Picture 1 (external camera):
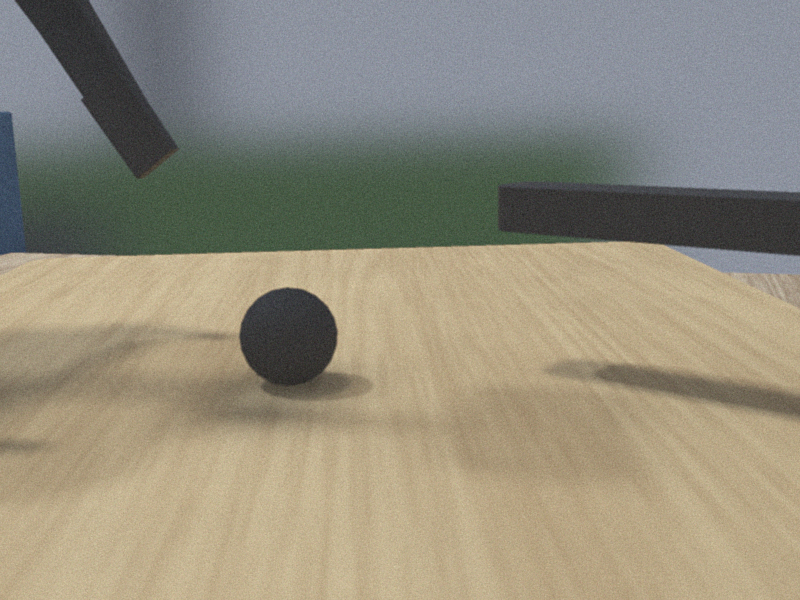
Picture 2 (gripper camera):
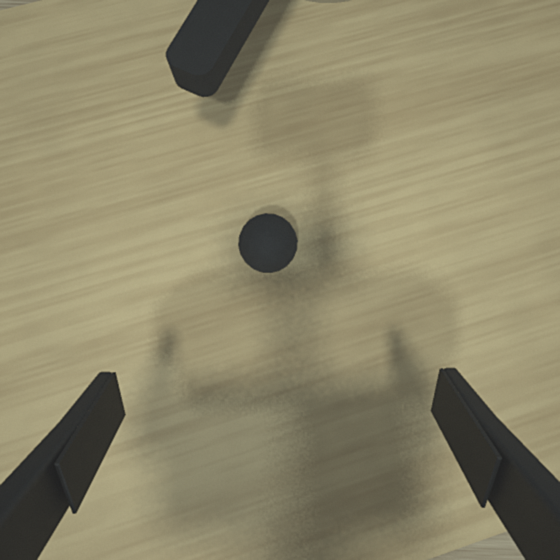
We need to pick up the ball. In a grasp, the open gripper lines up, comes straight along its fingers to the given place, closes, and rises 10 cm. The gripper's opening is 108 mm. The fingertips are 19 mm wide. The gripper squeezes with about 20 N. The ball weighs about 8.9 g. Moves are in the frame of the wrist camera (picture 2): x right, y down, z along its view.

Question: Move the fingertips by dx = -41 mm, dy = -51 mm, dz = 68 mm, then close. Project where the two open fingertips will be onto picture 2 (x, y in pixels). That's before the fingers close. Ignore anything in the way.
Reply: [99, 256] and [303, 254]

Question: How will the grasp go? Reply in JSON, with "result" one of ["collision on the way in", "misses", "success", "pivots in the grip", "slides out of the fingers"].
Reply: {"result": "success"}

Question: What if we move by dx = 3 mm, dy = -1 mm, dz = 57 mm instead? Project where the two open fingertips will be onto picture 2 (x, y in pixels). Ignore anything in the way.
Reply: [177, 356] and [393, 354]

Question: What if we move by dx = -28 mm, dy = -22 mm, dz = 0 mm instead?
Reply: [39, 328] and [353, 325]

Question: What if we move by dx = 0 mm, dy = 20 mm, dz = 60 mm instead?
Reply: [172, 396] and [385, 393]

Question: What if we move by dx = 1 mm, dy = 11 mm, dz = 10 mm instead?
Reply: [134, 415] and [424, 411]
